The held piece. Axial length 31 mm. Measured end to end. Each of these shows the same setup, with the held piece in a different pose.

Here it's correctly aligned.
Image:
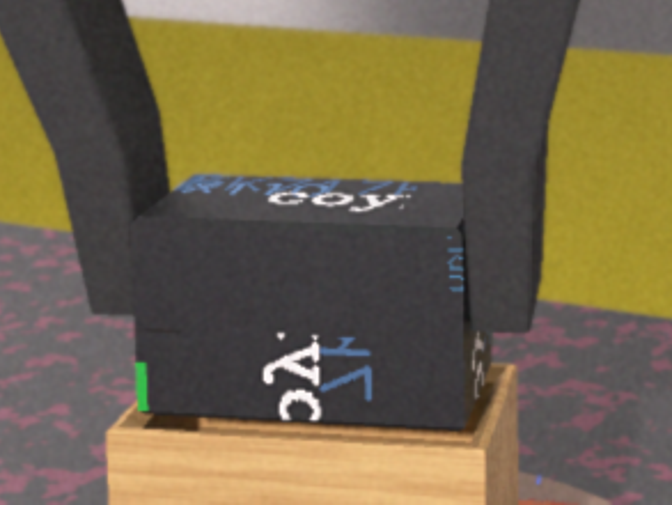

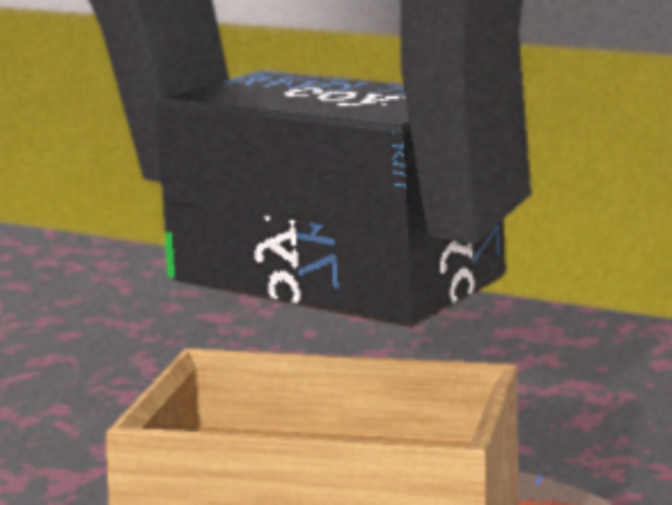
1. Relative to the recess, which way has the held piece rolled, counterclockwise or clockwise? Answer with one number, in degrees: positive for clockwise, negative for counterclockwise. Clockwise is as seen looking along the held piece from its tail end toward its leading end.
24.3

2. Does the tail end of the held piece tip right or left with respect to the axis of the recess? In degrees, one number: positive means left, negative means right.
2.0

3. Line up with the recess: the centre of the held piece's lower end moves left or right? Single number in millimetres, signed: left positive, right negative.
2.7

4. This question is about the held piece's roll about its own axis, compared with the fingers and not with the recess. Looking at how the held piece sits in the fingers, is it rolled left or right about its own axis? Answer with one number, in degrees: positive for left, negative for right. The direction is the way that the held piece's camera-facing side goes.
-0.3

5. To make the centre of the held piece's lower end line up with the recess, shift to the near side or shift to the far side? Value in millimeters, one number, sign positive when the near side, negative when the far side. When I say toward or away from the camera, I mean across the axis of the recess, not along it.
11.5

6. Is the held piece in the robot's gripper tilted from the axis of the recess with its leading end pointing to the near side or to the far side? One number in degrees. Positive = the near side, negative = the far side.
0.4
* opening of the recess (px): (321, 395)
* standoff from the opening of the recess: 14.7 mm

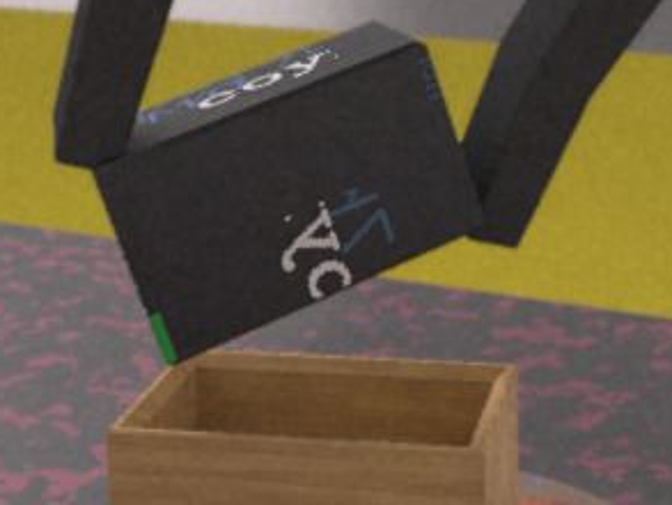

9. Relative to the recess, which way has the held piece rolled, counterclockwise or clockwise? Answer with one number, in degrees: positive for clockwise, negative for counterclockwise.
-28.9

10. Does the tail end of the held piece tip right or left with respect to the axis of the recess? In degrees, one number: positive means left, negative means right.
17.3

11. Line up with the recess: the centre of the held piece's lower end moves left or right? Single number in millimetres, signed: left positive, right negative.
-0.7

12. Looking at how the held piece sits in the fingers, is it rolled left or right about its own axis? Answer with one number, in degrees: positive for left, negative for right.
1.3

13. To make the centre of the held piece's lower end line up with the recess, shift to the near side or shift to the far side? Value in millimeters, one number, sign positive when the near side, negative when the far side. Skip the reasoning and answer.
-3.2

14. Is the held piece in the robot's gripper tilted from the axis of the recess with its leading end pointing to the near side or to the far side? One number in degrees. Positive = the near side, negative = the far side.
-2.2
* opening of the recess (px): (321, 395)
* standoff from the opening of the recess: 21.1 mm

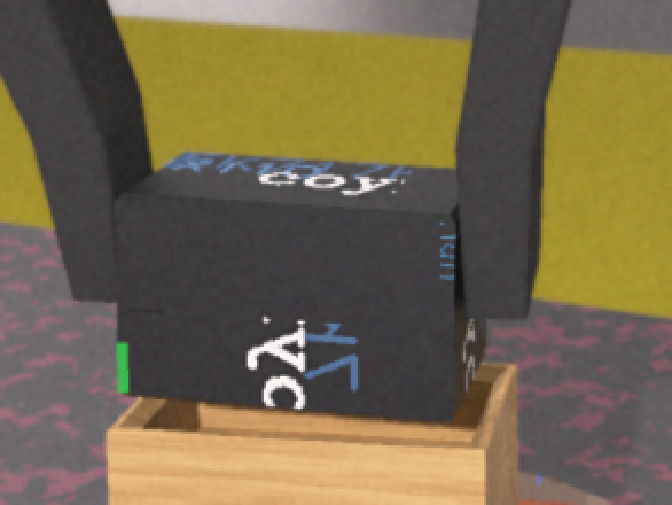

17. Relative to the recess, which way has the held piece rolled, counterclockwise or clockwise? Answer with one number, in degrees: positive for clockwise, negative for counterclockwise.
1.3

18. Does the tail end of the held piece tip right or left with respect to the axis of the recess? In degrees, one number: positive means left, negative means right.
-1.4

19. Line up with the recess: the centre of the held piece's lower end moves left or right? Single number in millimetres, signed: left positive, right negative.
-2.0

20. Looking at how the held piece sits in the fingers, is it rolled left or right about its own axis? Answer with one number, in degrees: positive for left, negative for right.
1.3

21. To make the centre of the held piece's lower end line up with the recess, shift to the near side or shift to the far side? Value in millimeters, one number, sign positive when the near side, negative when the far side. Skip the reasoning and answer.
-6.0

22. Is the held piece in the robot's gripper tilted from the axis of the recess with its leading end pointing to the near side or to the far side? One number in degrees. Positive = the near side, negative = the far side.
-0.4
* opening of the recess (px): (321, 395)
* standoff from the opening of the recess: 5.5 mm

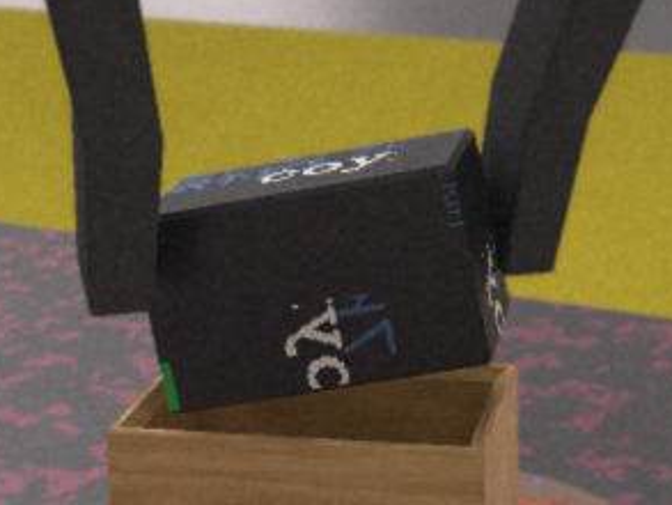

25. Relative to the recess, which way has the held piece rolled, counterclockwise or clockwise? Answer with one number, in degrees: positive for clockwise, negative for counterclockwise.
-2.4

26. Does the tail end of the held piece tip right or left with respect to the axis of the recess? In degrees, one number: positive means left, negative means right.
10.6

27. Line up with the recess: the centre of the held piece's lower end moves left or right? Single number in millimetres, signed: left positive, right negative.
4.3

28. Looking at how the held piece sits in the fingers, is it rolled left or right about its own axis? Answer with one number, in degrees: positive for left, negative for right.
29.5

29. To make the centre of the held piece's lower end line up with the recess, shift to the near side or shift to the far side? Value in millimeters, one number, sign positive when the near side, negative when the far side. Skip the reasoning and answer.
1.3

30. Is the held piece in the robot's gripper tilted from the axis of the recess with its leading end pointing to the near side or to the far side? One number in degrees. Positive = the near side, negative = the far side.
3.3
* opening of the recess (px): (321, 395)
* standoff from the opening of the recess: 5.0 mm

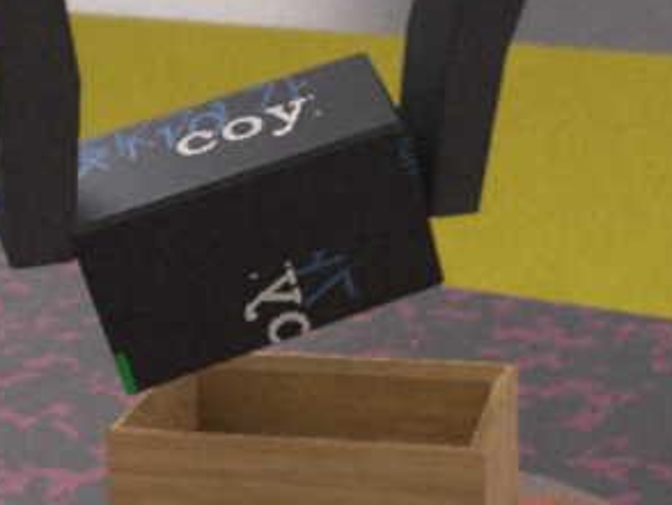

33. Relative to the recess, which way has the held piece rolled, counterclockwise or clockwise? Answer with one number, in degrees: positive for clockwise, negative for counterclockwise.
-25.4

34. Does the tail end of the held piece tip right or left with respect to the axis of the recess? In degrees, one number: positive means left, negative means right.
12.2

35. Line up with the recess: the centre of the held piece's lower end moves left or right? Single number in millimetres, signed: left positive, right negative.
-6.8

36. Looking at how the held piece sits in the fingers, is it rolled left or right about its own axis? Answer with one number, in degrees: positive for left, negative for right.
8.2

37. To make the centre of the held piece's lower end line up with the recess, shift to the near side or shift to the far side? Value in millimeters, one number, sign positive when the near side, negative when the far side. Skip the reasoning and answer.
6.9

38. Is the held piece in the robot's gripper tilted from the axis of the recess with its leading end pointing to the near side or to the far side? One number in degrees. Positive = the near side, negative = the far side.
-17.4
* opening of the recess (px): (321, 395)
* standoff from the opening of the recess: 14.4 mm

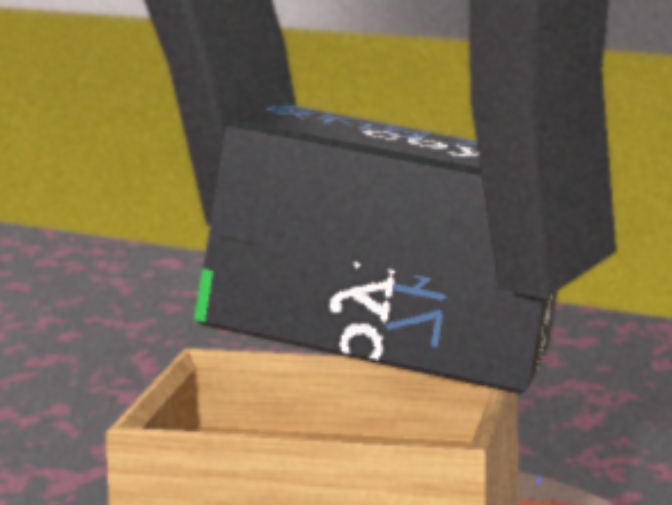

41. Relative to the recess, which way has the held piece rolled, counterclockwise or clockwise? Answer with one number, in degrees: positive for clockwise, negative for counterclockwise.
0.5

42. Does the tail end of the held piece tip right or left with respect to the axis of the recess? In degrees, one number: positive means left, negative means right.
-10.7

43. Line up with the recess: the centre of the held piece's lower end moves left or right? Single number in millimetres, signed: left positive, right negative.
8.8

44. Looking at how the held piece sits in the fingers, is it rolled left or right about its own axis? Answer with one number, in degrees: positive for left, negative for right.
-32.5

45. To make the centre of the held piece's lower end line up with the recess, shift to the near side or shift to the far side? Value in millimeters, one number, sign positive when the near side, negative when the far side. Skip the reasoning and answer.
-5.8

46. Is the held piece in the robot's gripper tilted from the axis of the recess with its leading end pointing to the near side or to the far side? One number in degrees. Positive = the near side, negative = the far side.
4.2
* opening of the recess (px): (321, 395)
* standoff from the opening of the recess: 11.1 mm

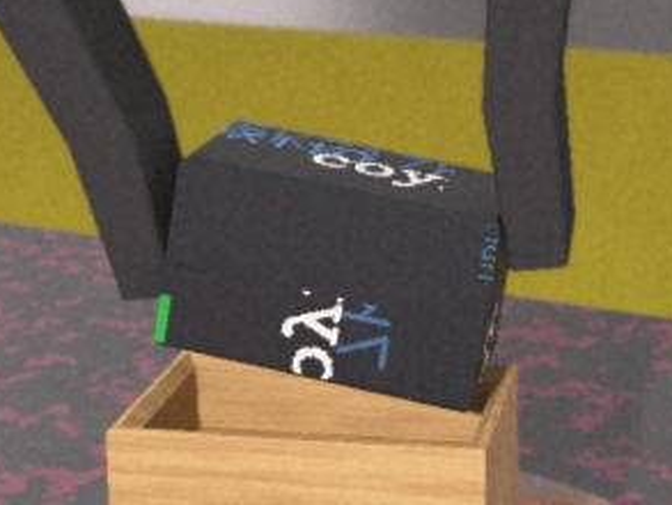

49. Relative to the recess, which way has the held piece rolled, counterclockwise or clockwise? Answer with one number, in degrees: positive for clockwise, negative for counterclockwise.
0.0

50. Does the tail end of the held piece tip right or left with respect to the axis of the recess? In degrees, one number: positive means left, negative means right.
-9.7

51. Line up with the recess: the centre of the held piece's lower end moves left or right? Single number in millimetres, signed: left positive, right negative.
1.5

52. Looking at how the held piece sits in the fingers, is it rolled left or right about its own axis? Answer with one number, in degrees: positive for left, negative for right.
-0.1

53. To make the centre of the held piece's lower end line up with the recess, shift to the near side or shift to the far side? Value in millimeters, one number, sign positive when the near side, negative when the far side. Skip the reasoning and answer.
7.0

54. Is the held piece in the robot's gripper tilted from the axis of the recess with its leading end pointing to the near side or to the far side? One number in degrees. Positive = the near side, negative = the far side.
-2.5
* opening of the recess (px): (321, 395)
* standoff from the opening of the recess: 4.6 mm
